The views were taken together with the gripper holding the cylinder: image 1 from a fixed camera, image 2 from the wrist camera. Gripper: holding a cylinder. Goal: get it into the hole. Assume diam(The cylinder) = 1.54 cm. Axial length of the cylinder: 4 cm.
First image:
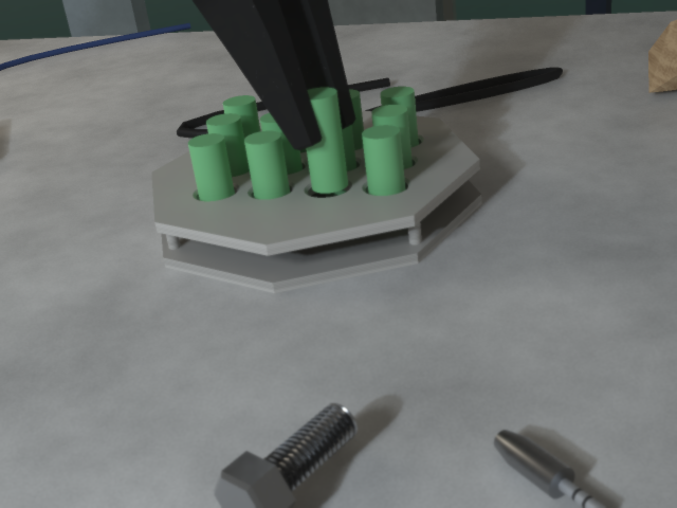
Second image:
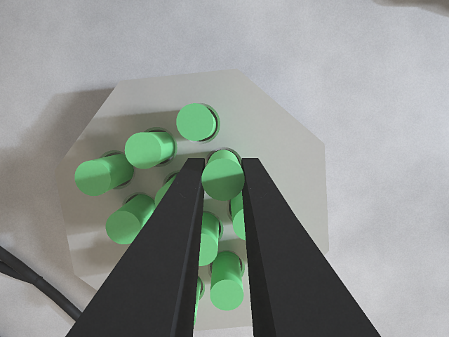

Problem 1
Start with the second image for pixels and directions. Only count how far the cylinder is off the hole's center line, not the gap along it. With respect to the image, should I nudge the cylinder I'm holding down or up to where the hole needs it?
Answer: down
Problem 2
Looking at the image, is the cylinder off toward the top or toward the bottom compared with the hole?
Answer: It's off toward the top of the image.
